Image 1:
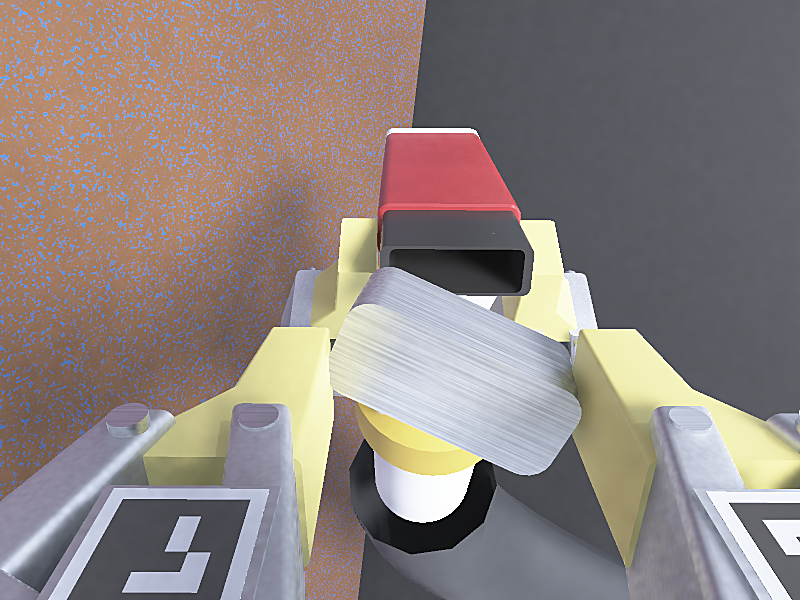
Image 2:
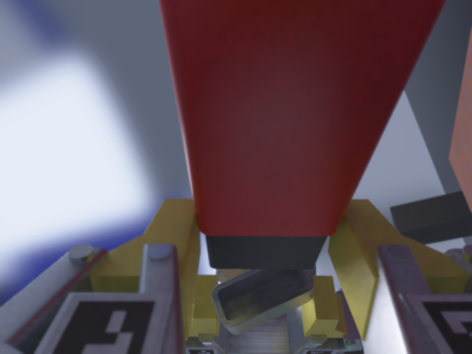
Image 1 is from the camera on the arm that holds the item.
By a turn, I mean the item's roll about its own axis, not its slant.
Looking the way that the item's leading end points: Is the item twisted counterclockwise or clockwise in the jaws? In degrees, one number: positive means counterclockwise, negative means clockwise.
-23

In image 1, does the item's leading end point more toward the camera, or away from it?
away

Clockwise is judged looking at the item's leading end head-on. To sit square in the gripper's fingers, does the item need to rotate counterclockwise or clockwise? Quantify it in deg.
clockwise, 23°

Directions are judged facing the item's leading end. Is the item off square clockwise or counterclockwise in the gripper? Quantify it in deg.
counterclockwise, 23°

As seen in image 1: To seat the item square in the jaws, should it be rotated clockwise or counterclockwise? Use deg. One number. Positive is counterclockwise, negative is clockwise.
23
